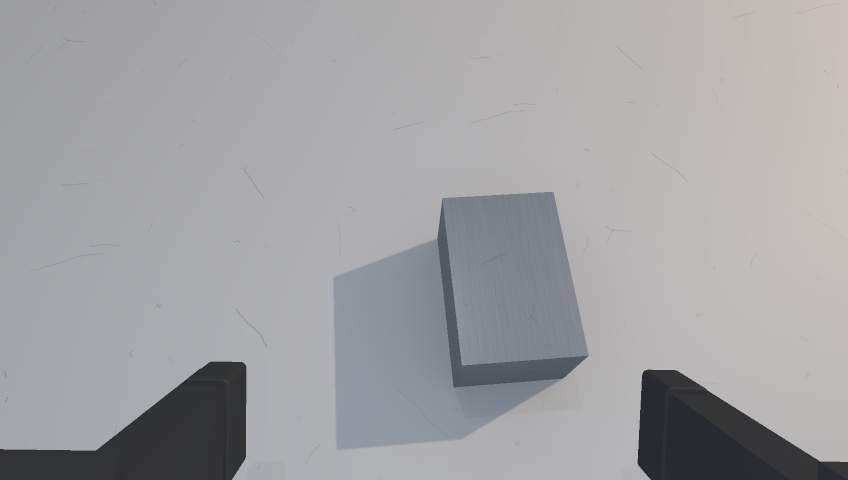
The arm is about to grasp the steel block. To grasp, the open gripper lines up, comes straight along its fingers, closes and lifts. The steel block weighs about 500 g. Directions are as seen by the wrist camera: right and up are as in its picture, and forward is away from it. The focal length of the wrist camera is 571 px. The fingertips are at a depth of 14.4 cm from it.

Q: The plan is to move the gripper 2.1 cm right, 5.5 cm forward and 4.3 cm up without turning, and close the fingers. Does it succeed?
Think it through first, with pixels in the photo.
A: Open fingertips: (356, 239) and (639, 246)
Their height above the table: 1.7 cm
Way in: clear.
The fingers overlap it by 2.2 cm from their tips.
Width at the pads: 3.9 cm
Once gripped, the pads press on it head-on.
Weight: about 500 g
Center of mass: (503, 289)
The pads can hold that.
Answer: Yes

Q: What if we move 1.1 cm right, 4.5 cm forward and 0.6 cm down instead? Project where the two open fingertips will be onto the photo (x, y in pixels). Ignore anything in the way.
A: (322, 388) and (621, 393)

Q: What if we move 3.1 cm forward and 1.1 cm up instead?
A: (278, 344) and (601, 350)
